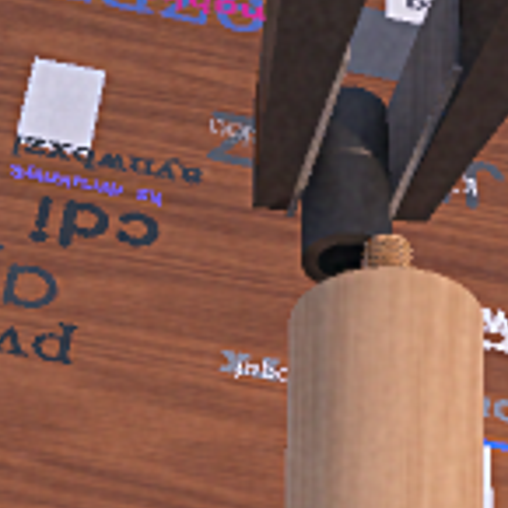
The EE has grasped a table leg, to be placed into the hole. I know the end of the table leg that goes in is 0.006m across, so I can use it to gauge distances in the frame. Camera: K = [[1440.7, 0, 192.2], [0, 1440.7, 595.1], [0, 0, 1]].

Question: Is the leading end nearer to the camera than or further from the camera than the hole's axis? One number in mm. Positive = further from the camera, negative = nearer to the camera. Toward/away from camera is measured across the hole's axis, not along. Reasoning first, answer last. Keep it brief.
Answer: Leading end at [387, 247], hole at [346, 261]
Gap along the axis ≈ 0.3 mm
Pushed straight in, it lands at [387, 246]
Its miss has a component of 12.8 px nearer to the camera
Scale that way ≈ 4.89 px/mm
Offset = 12.8 / 4.89 = 2.6 mm
So: -2.6
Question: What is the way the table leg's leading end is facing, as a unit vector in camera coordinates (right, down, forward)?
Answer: [0.07, -0.91, 0.40]
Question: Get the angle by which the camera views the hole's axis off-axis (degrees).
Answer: 53
